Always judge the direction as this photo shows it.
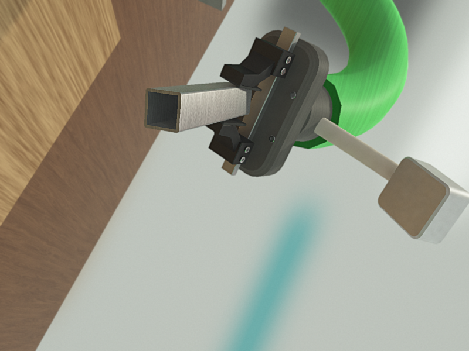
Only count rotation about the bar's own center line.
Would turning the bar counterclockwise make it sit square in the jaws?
no
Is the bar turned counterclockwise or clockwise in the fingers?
counterclockwise
